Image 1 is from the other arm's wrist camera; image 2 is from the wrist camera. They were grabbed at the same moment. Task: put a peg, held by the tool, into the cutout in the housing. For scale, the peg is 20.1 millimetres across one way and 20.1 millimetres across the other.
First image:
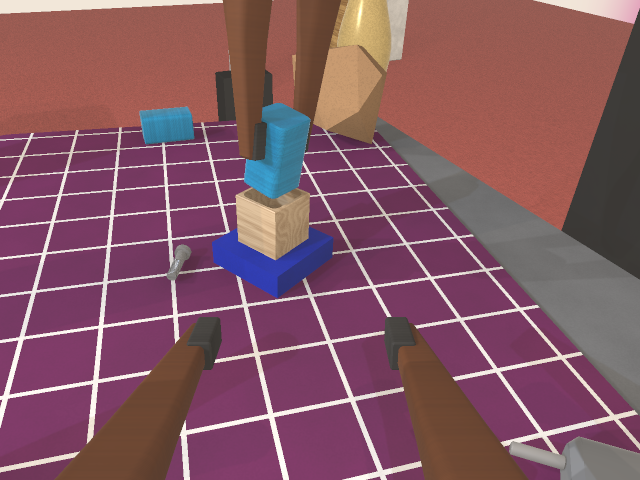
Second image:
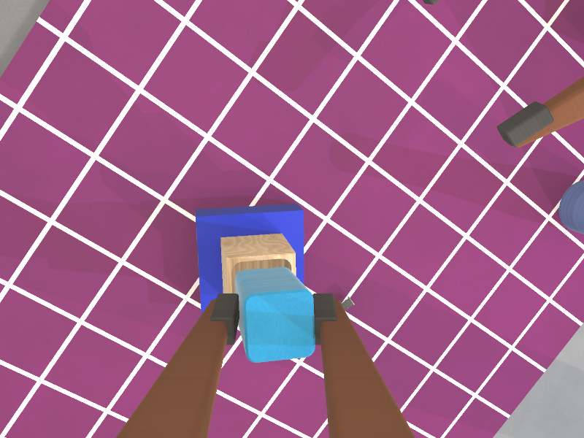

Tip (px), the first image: (271, 184)
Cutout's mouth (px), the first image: (273, 193)
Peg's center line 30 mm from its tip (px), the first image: (279, 126)
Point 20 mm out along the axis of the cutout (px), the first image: (272, 155)
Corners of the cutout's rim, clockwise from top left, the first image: (240, 194), (271, 178), (305, 192), (274, 210)
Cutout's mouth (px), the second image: (262, 288)
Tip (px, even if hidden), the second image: (264, 296)
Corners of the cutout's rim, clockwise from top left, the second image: (231, 262), (291, 257), (292, 313), (233, 319)
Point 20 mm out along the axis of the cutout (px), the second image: (271, 311)
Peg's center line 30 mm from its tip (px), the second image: (277, 321)
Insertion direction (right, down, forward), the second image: [-0.21, -0.24, 0.95]
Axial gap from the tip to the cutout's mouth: 5 mm
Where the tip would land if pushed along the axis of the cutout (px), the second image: (262, 291)
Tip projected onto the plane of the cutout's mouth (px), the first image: (271, 193)
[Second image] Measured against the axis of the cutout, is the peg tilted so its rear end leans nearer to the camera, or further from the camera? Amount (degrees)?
Nearer, 9 degrees
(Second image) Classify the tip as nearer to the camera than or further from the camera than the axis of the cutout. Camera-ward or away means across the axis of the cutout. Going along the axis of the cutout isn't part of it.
Further
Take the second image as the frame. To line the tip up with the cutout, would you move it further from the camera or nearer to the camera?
Nearer
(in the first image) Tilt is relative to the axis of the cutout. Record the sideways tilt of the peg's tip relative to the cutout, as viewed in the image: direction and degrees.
Left, 7°
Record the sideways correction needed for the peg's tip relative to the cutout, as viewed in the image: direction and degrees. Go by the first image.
Right, 7°
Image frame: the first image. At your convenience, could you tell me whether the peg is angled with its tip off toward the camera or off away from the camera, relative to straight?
Away
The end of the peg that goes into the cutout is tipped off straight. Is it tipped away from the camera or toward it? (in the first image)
away
